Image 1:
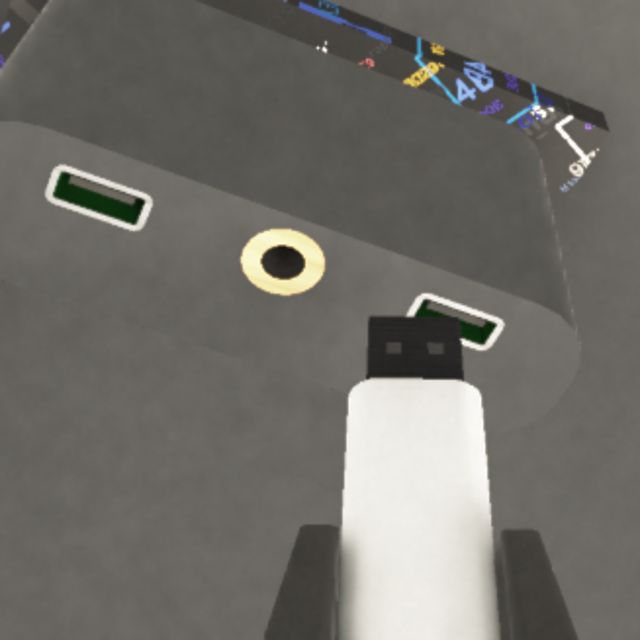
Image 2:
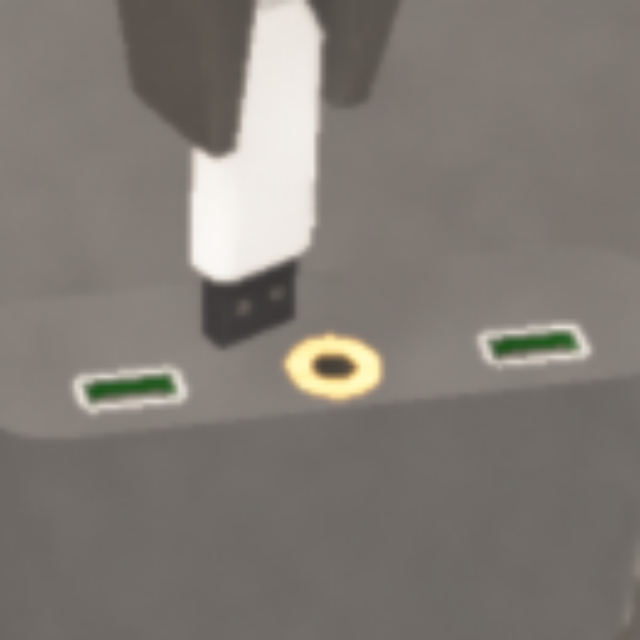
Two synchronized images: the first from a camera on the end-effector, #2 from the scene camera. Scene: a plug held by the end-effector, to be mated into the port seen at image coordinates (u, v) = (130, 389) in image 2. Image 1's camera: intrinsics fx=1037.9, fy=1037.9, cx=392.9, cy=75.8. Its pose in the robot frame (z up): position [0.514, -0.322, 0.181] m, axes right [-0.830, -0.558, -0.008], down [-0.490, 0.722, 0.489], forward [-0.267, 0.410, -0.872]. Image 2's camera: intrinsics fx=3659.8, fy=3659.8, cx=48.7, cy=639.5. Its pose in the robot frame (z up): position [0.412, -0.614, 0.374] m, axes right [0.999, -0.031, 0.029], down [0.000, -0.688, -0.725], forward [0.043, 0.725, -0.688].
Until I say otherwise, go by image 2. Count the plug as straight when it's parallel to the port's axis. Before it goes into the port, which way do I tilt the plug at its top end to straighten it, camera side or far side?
Camera side
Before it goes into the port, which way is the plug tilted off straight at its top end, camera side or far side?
Far side
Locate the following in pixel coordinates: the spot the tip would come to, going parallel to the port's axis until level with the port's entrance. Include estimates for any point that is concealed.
(239, 433)
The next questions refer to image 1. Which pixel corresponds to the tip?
(413, 327)
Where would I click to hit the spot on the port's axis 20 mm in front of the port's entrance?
(460, 423)
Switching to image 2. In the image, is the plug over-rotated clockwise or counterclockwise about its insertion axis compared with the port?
counterclockwise
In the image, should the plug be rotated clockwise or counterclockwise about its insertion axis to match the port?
clockwise
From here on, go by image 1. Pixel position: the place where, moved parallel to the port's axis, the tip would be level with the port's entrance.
(412, 242)
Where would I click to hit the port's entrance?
(454, 322)
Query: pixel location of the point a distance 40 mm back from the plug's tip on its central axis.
(418, 623)
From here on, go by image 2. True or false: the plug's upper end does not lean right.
true
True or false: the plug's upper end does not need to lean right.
false
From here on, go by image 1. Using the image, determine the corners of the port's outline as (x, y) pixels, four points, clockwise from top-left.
(424, 297), (498, 323), (483, 346), (410, 320)
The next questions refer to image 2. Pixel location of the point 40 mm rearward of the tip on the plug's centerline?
(258, 63)
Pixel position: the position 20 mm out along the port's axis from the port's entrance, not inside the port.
(137, 271)
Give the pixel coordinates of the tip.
(247, 328)
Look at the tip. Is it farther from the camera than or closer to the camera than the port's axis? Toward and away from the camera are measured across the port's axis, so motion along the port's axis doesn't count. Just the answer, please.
Closer
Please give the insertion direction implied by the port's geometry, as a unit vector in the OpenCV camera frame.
[-0.03, 0.73, 0.69]
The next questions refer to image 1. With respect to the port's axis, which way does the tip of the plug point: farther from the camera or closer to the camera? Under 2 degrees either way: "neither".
Closer
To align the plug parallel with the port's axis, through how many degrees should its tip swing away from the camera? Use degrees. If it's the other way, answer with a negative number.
3.0
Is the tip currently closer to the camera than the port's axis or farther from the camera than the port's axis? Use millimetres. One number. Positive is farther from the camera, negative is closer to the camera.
-15.7
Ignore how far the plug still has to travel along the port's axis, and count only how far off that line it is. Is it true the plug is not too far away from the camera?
Yes
